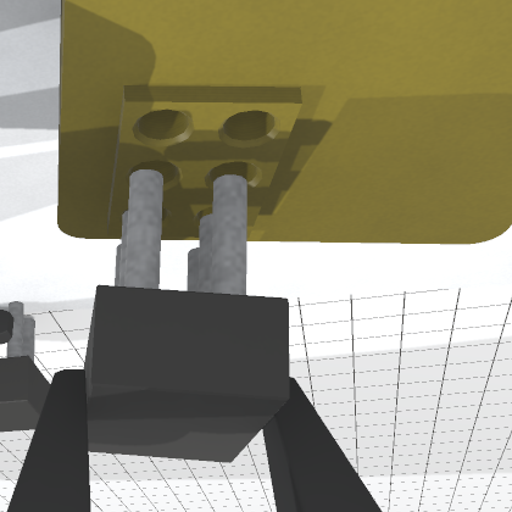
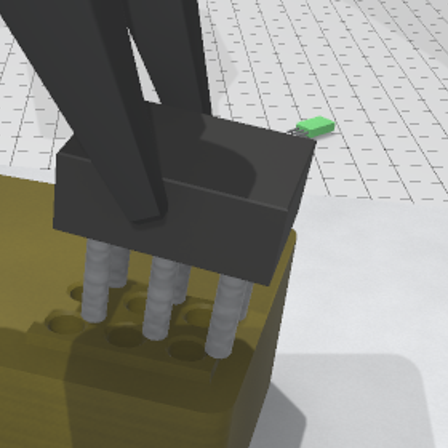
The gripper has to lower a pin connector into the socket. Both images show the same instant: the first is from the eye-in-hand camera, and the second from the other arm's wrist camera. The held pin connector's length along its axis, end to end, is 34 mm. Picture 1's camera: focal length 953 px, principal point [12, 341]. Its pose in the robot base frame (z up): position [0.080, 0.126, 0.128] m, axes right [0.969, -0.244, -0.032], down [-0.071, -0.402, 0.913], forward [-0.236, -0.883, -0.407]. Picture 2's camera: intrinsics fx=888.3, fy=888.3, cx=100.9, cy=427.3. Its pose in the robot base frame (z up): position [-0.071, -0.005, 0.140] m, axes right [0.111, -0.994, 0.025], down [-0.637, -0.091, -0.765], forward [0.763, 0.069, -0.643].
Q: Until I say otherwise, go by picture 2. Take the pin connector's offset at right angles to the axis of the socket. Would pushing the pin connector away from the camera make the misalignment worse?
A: No
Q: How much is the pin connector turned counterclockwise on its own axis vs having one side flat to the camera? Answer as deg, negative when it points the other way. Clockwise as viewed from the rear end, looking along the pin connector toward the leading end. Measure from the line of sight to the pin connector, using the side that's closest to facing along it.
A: -11
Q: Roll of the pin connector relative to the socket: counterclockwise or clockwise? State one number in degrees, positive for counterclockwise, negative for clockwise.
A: 0
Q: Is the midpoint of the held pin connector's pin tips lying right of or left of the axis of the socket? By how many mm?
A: 5 mm right
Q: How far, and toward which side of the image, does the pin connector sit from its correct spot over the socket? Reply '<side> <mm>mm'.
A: right 5mm
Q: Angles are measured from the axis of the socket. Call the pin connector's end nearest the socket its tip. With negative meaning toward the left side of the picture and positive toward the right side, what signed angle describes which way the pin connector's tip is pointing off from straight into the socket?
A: -3°
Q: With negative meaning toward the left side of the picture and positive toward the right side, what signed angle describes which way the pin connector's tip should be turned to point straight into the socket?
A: +3°
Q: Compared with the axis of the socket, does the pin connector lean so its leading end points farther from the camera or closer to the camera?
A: Farther
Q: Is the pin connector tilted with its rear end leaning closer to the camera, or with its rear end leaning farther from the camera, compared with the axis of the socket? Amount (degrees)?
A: 4° closer
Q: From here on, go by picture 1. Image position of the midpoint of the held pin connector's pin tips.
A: [176, 218]
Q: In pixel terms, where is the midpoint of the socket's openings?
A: [193, 177]
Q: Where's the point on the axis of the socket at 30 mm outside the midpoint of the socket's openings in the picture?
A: [203, 359]
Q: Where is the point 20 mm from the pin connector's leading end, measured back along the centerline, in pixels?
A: [172, 338]
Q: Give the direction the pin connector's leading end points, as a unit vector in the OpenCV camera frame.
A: [0.09, -0.94, 0.33]
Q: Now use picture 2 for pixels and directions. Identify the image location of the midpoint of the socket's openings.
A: [135, 318]
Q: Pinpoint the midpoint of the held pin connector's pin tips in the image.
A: [164, 314]
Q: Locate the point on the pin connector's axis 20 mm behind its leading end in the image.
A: [179, 221]
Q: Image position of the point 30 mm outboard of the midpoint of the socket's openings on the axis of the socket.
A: [144, 171]
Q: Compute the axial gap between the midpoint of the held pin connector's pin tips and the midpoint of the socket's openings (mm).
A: 4
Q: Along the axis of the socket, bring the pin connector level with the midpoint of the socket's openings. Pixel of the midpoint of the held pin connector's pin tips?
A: [163, 329]
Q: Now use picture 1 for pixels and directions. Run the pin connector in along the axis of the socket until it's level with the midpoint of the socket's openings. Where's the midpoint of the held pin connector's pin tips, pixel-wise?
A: [175, 199]
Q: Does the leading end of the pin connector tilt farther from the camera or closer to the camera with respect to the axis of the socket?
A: Closer
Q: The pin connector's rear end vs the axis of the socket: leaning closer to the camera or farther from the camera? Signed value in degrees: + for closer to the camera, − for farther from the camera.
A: -4
